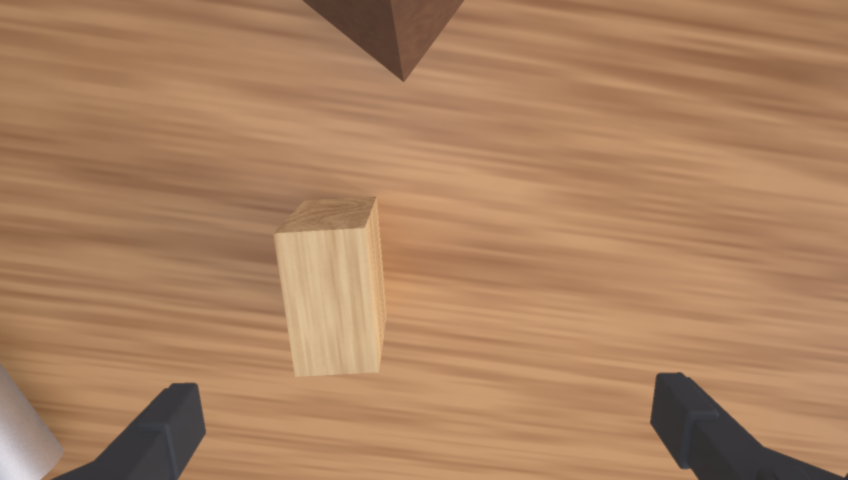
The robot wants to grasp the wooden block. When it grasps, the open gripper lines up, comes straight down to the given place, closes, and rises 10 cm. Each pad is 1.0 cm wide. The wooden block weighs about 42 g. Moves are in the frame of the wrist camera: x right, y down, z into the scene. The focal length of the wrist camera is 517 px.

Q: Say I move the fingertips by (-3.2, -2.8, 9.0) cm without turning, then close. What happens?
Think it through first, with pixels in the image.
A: Open fingertips: (221, 260) and (469, 255)
Their height above the table: 1.2 cm
Way in: clear.
The fingers overlap it by 3.4 cm from their tips.
Width at the pads: 2.8 cm
Once gripped, the pads press on it head-on.
Weight: about 42 g
Center of mass: (338, 280), 0.5 cm horizontally from the middle of where it's gripped
The pads can hold that.
Answer: It's held firmly, and lifts cleanly.
